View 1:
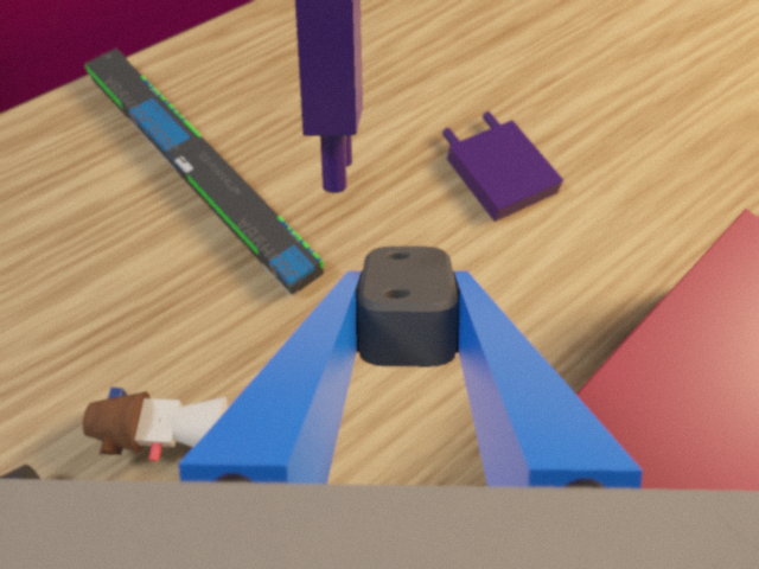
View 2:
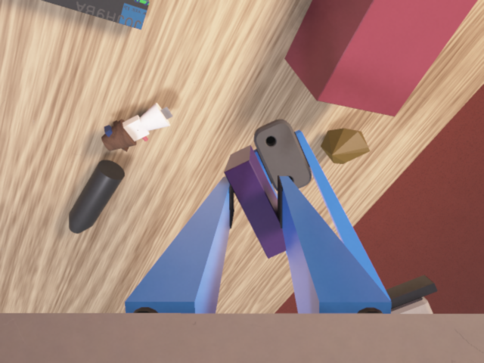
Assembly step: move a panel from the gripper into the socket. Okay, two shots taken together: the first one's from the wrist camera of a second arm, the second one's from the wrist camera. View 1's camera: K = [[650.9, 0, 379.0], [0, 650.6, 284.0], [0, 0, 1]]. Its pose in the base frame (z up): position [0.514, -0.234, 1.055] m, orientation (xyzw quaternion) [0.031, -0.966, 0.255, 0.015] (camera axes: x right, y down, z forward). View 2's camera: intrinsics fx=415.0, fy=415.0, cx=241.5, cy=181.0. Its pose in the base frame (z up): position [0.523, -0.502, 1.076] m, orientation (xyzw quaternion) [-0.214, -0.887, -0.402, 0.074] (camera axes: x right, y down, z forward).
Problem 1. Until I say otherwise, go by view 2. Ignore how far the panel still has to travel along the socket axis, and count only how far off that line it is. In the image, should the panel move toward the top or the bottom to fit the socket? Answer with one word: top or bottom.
top

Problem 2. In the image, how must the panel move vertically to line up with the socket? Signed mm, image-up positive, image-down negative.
+5.6 mm

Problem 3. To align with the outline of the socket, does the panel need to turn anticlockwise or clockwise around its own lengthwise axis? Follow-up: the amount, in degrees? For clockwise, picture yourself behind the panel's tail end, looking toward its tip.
Clockwise, 2°

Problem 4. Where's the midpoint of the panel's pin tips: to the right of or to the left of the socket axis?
Left

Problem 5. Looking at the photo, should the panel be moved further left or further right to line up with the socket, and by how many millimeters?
Further right, 13.0 mm

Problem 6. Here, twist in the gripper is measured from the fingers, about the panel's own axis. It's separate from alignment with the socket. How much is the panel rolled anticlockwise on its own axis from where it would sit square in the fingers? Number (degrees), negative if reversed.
25

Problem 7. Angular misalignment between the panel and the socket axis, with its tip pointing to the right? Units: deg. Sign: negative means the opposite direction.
0

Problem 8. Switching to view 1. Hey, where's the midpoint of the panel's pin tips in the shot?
(338, 177)

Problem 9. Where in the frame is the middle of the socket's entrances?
(397, 272)

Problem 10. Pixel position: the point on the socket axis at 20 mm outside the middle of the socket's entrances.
(397, 196)

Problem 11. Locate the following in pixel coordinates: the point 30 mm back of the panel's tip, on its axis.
(333, 45)

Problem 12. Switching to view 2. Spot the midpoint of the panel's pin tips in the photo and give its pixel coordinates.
(257, 179)

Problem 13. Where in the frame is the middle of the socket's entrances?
(279, 161)

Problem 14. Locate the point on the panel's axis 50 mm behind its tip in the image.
(258, 204)

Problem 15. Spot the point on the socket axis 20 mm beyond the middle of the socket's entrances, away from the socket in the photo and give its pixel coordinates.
(281, 167)

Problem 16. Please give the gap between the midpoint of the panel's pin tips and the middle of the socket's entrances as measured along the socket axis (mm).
24.7 mm

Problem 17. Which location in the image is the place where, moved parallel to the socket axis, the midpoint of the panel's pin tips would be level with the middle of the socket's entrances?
(257, 170)

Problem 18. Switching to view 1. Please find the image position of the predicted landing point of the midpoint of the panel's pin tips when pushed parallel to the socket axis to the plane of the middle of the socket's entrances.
(342, 272)

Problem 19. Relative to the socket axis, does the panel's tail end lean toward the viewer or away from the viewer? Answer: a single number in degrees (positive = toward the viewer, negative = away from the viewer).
0

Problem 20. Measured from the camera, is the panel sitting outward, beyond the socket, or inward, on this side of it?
Outward

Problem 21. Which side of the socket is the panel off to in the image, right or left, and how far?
Left, 14.1 mm

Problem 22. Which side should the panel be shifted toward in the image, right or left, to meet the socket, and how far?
Right, 14.1 mm
